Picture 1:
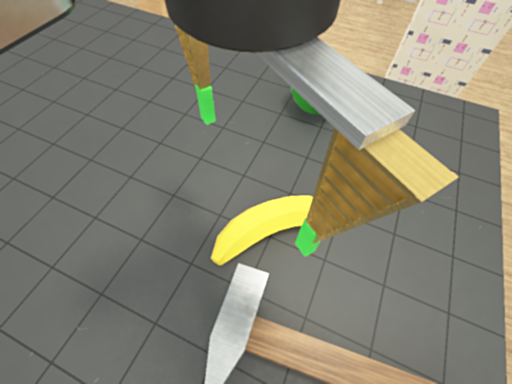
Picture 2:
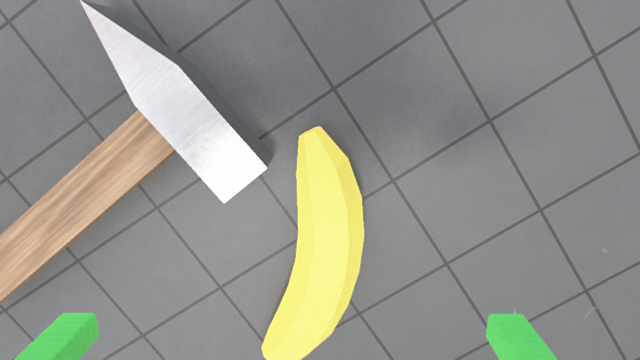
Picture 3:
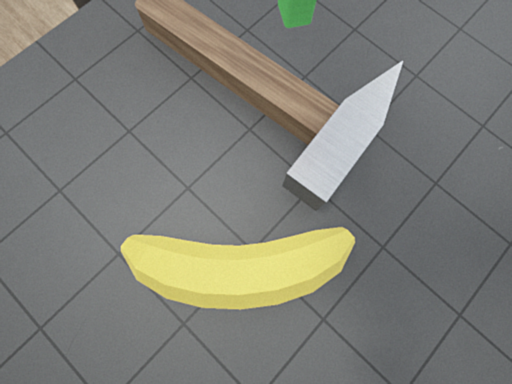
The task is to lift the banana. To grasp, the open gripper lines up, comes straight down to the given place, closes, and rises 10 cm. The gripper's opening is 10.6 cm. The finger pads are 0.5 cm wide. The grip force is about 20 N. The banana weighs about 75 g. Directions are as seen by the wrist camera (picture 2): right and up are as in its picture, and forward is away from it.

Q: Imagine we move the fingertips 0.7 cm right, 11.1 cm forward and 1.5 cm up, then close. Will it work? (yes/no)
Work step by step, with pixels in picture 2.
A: Open fingertips: (217, 226) and (418, 226)
Their height above the table: 1.0 cm
Way in: clear.
The fingers overlap it by 2.0 cm from their tips.
Width at the pads: 3.4 cm
Once gripped, the pads press on it head-on.
Weight: about 75 g
Center of mass: (318, 263), 1.8 cm horizontally from the middle of where it's gripped
The pads can hold that.
Answer: yes
